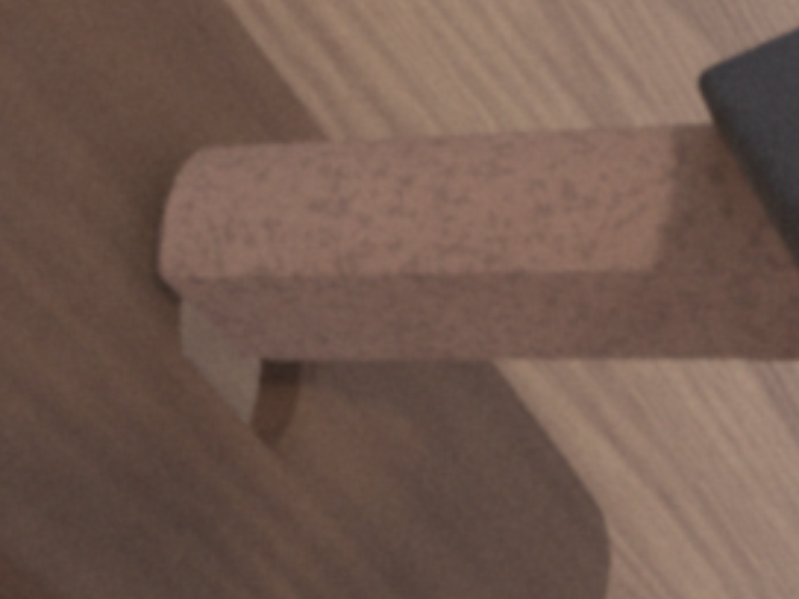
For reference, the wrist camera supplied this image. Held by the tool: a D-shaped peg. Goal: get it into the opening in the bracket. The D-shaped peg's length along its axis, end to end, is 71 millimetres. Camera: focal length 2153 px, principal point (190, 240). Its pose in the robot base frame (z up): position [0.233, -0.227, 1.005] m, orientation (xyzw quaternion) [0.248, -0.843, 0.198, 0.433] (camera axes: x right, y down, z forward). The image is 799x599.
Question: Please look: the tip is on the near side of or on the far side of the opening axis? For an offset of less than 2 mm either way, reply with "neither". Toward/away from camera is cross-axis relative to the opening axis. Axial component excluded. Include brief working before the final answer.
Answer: Tip at (205, 261), opening at (252, 342)
Gap along the axis ≈ 1.1 mm
Pushed straight in, it lands at (193, 263)
Its miss has a component of 48.9 px to the near side
Scale that way ≈ 7.59 px/mm
Offset = 48.9 / 7.59 = 6.4 mm
Answer: Near side
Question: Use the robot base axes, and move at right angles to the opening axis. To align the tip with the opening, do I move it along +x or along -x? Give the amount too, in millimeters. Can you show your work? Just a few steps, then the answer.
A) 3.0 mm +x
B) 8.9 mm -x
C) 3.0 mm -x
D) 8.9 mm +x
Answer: Move toward the bottom of the picture ≈ 6.1 mm, along [-0.63, 0.78, 0.00]
Move to the far side ≈ 6.5 mm, along [-0.78, -0.63, 0.00]
x: 6.1 × -0.63 + 6.5 × -0.78 = -8.9 mm
Answer: B
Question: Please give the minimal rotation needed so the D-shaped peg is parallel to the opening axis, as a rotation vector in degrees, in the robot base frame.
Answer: [1, 7, 0]
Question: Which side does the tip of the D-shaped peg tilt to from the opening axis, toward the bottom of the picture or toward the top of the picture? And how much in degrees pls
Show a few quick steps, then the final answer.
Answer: Tip at (205, 261)
30 mm back along its center line: (628, 252)
If it were straight, that would be at (611, 205)
The difference has a component of 47.8 px toward the bottom of the picture
At about 16.09 px/mm, that's 47.8 / 16.09 = 3.0 mm
Its back end leans asin(3.0 / 30) = 6° that way, so its tip points toward the top of the picture
Answer: Up, 6°
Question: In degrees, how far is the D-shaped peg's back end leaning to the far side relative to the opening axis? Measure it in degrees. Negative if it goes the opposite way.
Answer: 5
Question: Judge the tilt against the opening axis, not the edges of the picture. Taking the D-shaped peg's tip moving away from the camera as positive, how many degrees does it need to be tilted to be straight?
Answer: 5°
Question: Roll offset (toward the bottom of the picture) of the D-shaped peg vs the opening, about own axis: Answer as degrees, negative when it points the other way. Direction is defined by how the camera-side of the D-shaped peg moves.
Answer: 10
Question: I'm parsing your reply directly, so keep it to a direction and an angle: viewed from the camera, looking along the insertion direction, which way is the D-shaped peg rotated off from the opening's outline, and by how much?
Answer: counterclockwise 10°
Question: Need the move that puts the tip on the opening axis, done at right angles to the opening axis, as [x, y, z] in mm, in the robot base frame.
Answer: [-8.8, 0.7, 0.0]
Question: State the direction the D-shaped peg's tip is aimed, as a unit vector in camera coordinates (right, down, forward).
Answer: [-0.88, 0.02, 0.47]
